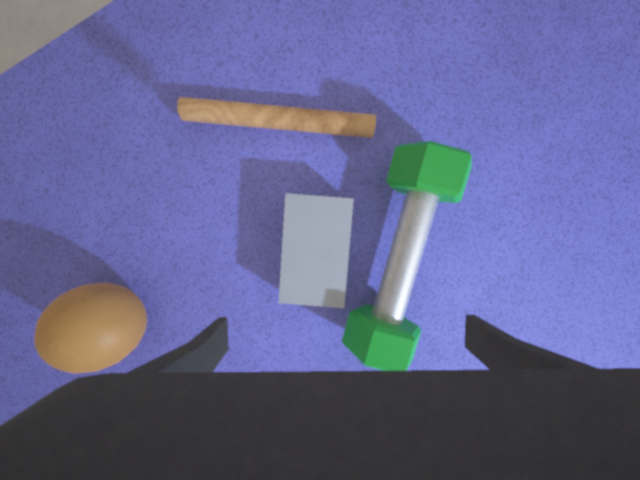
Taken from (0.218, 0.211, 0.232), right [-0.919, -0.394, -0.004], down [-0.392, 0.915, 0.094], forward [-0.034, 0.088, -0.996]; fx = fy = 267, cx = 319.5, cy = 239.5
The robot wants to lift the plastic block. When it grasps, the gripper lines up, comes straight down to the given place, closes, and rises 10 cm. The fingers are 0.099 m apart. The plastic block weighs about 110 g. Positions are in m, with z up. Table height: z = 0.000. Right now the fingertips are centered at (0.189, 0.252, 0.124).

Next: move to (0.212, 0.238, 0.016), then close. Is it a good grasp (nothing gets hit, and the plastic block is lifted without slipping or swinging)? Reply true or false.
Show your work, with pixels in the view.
Open fingertips: (253, 248) and (375, 247)
Their height above the table: 0.016 m
Way in: clear.
The fingers overlap it by 0.012 m from their tips.
Width at the pads: 0.052 m
Once gripped, the pads press on it about 5° from head-on.
Weight: about 110 g
Center of mass: (315, 249), 0.002 m horizontally from the middle of where it's gripped
The pads can hold that.
Answer: true
